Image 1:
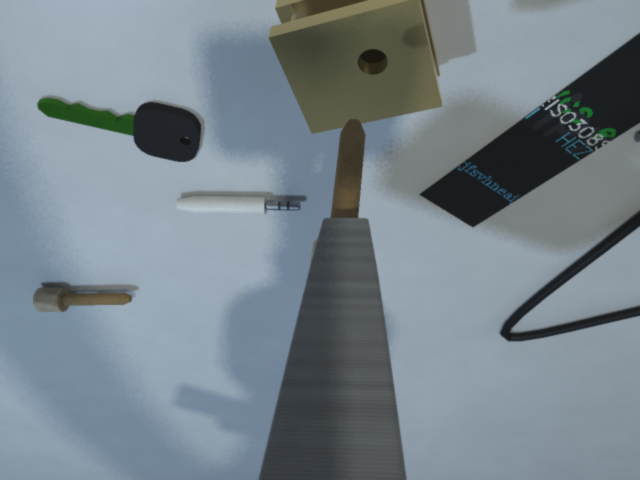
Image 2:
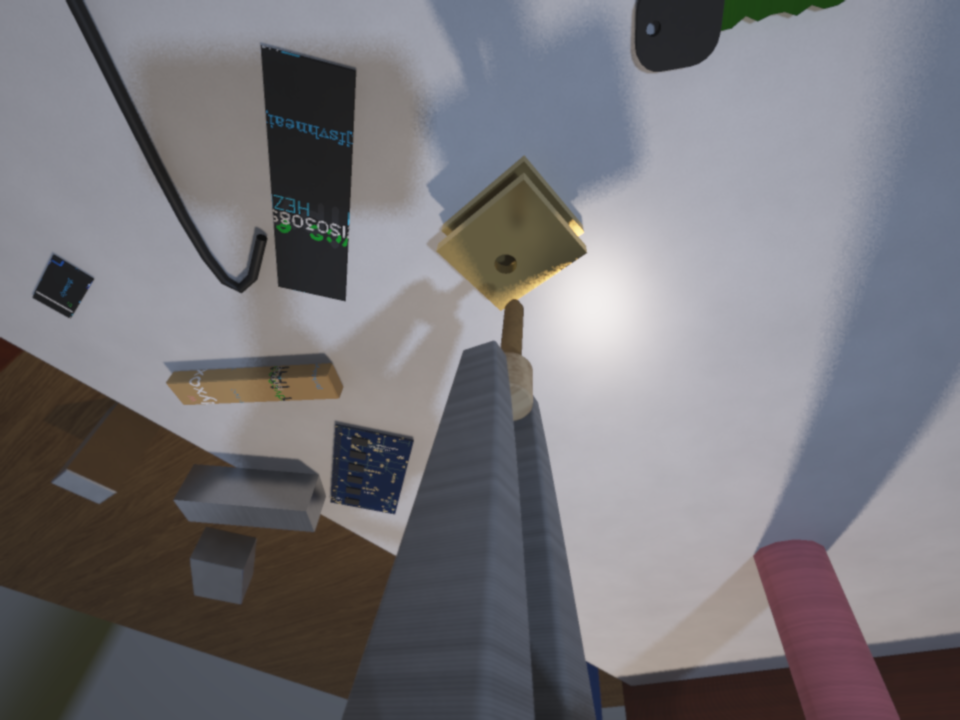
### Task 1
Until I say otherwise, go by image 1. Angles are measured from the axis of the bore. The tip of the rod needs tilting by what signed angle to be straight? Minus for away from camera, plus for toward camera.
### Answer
-7°
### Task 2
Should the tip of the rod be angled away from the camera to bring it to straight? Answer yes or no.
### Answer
yes
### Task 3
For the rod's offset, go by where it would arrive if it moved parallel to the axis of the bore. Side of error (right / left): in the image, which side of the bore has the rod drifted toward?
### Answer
Left
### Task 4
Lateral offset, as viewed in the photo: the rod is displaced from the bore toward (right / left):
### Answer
Left
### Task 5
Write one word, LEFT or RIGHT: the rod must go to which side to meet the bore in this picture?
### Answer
RIGHT
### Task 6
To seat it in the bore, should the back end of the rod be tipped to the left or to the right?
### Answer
right
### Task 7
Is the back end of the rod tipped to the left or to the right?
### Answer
left
